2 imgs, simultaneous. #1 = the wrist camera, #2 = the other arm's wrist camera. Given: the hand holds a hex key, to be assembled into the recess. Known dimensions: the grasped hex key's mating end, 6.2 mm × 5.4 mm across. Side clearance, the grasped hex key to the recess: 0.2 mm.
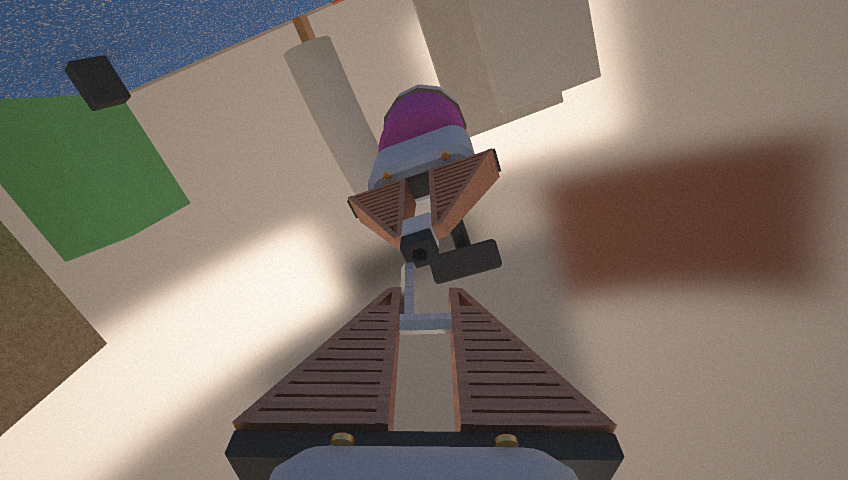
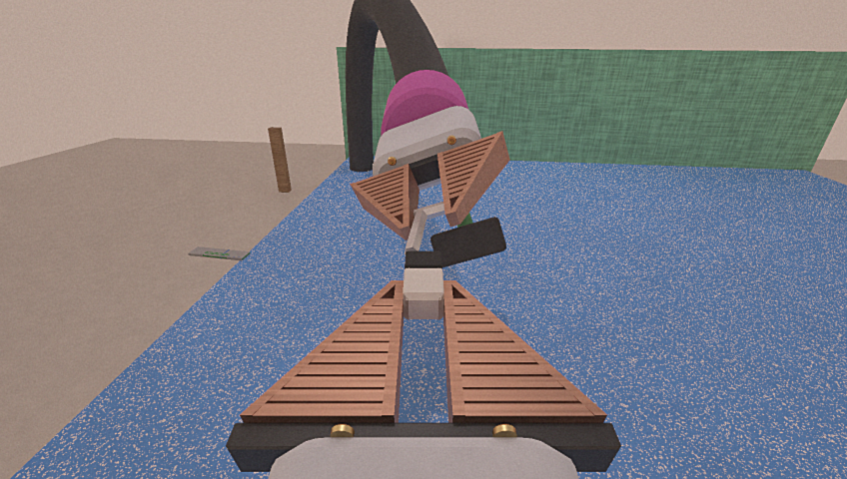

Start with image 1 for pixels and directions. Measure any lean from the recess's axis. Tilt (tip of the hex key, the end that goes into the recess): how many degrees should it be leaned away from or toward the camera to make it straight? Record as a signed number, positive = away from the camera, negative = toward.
-9°

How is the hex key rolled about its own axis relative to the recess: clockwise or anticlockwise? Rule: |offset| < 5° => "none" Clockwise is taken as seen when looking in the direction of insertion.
clockwise

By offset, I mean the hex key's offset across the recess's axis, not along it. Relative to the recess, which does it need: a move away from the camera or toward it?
toward
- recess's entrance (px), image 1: (419, 255)
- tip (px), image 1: (408, 268)
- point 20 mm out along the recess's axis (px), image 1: (418, 287)
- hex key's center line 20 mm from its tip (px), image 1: (409, 295)
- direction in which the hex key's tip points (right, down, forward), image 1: [-0.04, -0.40, 0.91]
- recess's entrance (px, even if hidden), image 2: (423, 263)
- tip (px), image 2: (411, 252)
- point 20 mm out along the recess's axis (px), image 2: (423, 233)
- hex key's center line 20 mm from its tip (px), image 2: (417, 229)
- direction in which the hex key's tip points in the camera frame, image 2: [-0.11, 0.47, -0.88]
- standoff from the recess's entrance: 6 mm
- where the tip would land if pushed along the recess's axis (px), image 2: (411, 262)
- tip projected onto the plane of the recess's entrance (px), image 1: (409, 259)

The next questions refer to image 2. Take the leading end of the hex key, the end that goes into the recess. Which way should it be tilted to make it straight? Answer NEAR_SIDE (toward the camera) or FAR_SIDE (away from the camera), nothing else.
FAR_SIDE

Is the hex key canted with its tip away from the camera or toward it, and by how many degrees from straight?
Tip toward the camera, 7°
